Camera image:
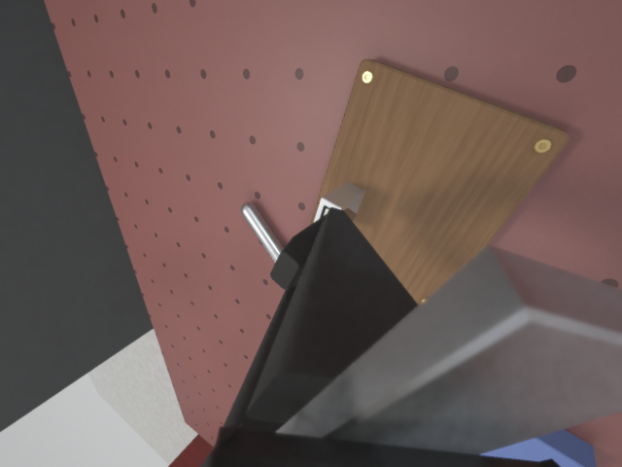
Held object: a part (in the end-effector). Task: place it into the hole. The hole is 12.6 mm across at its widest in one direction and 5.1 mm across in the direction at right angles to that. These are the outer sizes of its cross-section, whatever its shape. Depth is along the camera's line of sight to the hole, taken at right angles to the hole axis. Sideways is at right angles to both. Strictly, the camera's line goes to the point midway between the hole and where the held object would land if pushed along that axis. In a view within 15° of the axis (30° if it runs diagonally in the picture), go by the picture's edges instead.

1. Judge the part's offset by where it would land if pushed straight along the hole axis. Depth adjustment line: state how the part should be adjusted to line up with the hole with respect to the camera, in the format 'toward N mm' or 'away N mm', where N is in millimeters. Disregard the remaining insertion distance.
away 11.0 mm
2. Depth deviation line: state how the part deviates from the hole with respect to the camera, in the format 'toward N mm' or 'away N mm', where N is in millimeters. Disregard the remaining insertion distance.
toward 11.0 mm
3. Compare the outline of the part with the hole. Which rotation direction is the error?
Clockwise
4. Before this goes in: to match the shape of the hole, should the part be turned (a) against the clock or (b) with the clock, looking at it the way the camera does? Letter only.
a
